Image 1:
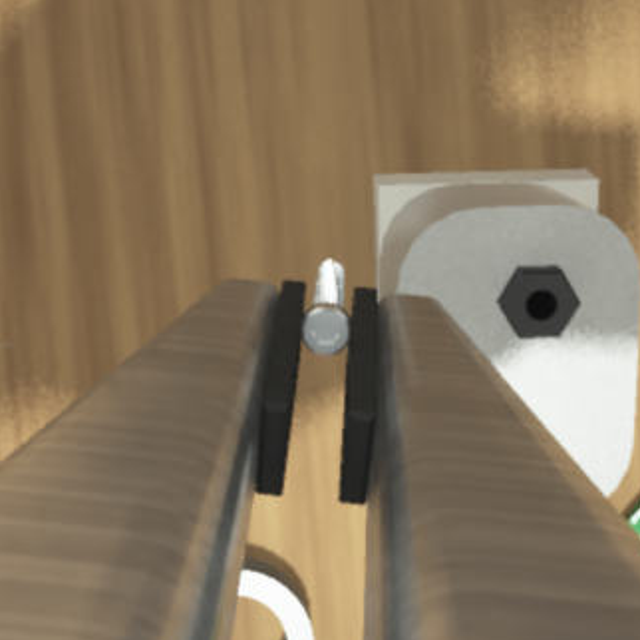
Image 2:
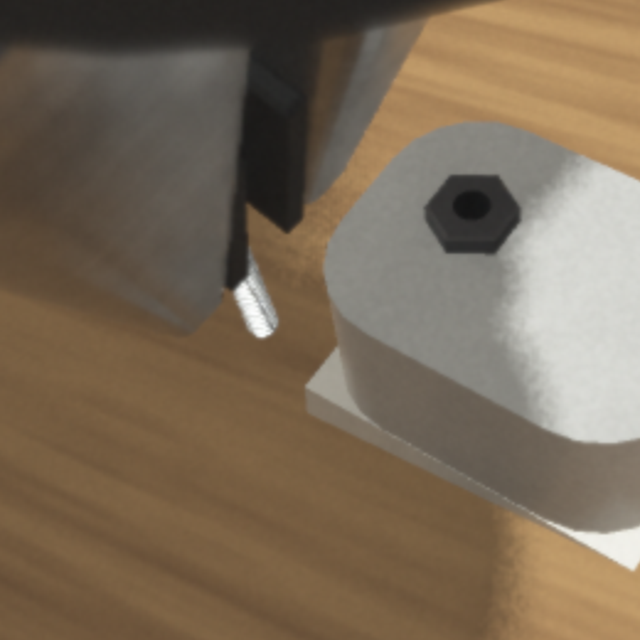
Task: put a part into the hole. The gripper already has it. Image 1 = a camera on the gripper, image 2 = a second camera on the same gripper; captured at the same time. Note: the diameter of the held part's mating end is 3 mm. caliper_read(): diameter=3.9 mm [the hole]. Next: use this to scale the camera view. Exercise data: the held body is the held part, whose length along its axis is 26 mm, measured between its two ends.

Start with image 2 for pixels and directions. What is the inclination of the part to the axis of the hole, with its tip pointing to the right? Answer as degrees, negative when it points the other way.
4
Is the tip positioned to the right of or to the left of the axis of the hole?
left
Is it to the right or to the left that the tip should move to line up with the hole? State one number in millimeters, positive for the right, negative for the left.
21.7
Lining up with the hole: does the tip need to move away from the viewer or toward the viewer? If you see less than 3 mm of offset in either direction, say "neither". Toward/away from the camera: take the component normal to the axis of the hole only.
away
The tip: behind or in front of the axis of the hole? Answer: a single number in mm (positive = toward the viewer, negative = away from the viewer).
15.1
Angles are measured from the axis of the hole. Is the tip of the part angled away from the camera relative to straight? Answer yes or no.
yes
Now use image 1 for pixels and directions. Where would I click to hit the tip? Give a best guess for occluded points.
[331, 272]
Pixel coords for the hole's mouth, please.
[541, 305]
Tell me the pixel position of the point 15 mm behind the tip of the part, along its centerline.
[328, 304]
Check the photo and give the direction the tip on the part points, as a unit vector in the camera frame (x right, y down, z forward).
[0.08, -0.22, 0.97]
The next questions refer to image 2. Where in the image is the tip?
[263, 324]
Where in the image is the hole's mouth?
[471, 205]
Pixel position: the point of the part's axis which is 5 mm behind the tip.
[252, 297]
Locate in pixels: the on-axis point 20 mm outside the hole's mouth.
[463, 71]
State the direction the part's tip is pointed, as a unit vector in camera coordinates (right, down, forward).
[0.20, 0.47, 0.86]
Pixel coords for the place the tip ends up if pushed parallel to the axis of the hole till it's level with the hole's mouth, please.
[273, 361]
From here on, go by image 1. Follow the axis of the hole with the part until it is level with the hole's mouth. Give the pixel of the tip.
[327, 260]
